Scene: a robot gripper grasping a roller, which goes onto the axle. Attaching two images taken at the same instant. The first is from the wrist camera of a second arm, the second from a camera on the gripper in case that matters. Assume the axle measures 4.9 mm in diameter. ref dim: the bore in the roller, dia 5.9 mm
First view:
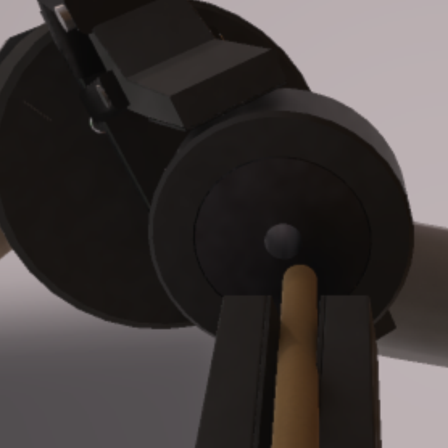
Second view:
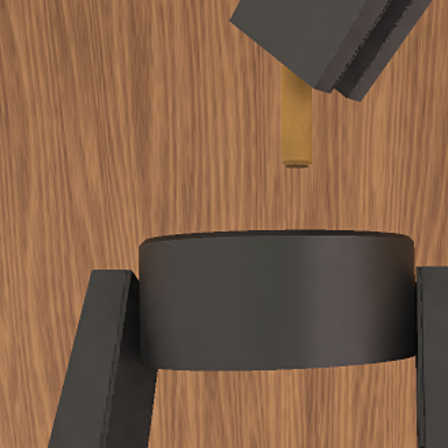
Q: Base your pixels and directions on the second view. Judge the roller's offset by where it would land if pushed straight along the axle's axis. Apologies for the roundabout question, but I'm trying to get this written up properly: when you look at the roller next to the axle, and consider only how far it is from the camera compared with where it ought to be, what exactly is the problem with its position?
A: It's too close to the camera

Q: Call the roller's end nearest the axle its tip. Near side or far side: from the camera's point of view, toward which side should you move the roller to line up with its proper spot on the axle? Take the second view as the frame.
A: Far side

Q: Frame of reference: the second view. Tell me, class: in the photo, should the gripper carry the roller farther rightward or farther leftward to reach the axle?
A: It should carry it farther rightward.

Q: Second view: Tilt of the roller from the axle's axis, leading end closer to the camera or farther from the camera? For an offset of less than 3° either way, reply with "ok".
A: ok

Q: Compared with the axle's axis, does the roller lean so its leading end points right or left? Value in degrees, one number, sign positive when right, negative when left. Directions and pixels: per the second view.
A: -1

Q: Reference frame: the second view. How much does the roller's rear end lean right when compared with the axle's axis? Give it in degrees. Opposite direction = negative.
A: 1
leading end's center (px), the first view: (283,241)
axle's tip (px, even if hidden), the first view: (299,278)
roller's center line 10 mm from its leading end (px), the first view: (286,221)
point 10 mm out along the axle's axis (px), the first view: (300,254)
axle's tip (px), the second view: (296,166)
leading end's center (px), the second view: (280,240)
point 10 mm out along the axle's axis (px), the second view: (297,229)
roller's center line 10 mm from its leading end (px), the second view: (281,304)
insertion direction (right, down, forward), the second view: [-0.01, -1.00, 0.05]
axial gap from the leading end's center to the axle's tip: 11.9 mm
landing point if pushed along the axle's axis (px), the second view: (279,164)
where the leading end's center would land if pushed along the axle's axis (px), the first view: (281,269)
